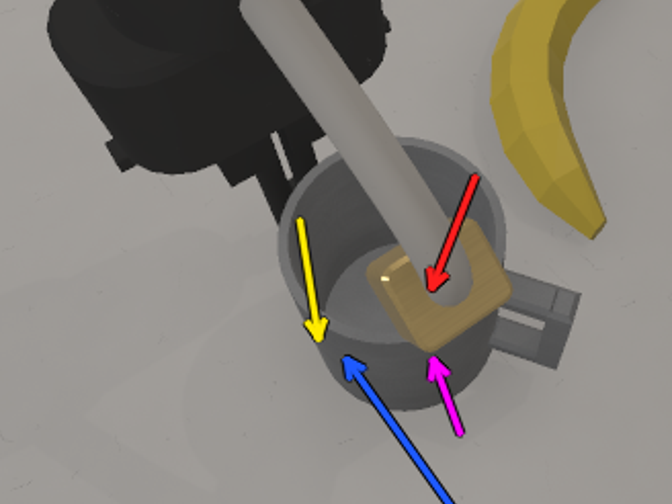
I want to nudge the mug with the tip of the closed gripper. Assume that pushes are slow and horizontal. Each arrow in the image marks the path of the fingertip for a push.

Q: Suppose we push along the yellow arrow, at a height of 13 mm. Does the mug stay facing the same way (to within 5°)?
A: No
